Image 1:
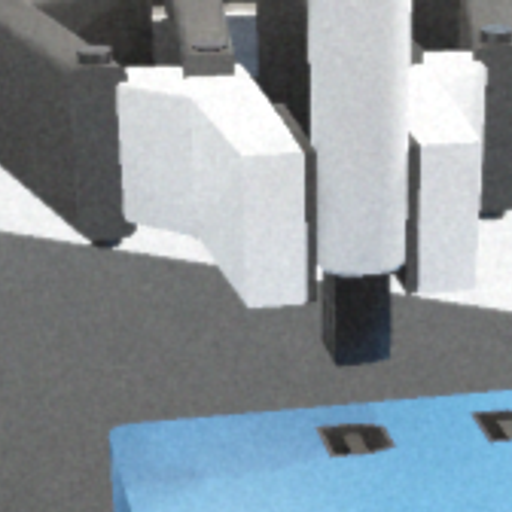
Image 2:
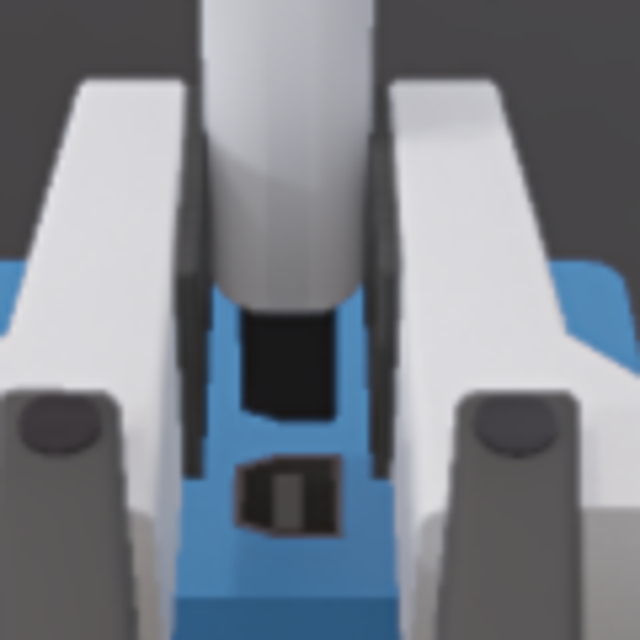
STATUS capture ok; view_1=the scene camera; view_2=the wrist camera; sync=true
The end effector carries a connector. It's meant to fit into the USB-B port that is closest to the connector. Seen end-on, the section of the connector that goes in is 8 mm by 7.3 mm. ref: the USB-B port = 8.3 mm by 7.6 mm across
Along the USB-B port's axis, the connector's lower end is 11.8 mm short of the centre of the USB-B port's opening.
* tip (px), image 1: (357, 353)
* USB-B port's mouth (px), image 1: (356, 439)
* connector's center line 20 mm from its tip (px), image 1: (358, 196)
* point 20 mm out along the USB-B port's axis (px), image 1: (357, 290)
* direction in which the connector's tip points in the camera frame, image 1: [-0.01, 0.83, 0.55]
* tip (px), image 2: (288, 388)
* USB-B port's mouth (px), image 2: (288, 495)
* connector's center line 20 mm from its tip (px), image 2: (288, 180)
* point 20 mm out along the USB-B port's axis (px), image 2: (288, 309)
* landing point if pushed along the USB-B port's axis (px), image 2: (288, 494)
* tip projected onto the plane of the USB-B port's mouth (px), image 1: (356, 439)

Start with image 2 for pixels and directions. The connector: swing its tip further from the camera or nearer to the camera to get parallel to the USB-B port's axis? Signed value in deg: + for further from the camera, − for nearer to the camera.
0

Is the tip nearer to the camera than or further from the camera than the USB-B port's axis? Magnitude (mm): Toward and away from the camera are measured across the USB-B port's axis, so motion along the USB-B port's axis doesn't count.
further, 0.1 mm
